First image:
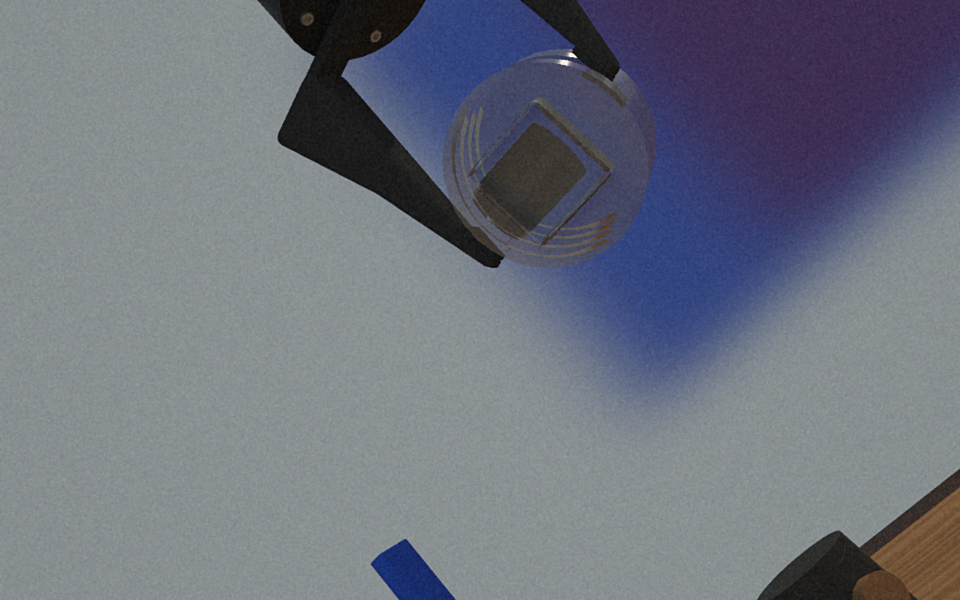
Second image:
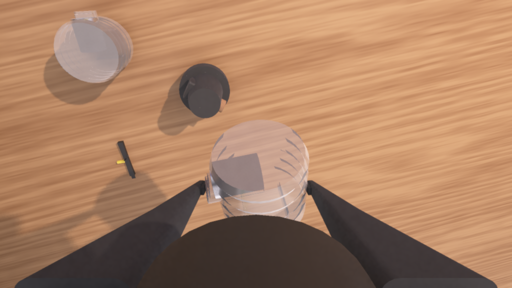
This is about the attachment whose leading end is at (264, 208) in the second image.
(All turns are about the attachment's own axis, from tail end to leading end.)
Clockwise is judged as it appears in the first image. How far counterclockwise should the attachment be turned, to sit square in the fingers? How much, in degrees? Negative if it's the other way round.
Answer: 11
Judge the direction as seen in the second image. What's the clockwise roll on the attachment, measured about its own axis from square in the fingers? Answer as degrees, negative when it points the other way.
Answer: -11
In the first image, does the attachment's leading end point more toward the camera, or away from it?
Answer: Toward
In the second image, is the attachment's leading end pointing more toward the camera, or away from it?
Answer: Away
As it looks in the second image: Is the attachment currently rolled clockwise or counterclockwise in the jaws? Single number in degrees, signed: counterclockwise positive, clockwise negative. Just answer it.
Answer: 11
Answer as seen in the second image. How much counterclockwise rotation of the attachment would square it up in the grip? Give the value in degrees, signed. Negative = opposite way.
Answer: -11
